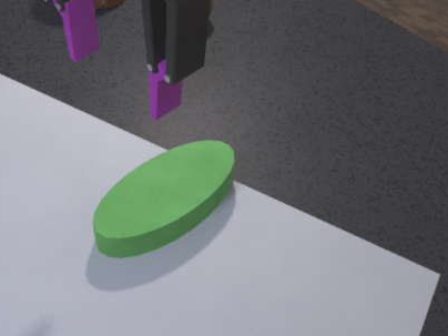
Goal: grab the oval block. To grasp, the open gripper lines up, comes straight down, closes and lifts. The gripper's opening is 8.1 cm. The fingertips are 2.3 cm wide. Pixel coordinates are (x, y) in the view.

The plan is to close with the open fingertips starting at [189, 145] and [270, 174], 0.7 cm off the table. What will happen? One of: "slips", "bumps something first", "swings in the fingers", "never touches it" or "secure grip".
slips
